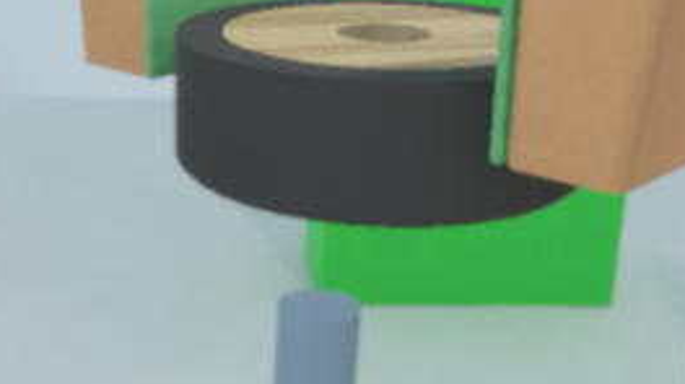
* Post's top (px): (319,305)
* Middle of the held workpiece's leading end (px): (378,161)
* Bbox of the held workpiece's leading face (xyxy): [177, 110, 585, 230]
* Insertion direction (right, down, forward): [-0.05, 0.96, 0.29]
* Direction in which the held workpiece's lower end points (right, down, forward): [-0.02, 0.95, 0.30]
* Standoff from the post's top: 15.4 mm
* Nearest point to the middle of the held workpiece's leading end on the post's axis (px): (329,152)
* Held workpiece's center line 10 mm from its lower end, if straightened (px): (386,54)
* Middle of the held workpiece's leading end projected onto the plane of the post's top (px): (366,317)
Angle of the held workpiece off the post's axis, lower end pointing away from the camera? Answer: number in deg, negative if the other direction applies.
0.7
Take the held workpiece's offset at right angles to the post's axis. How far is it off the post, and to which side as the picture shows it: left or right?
4.6 mm to the right
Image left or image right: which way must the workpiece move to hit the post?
Image left
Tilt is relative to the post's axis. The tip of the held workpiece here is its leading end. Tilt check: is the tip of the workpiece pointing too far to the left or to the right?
right
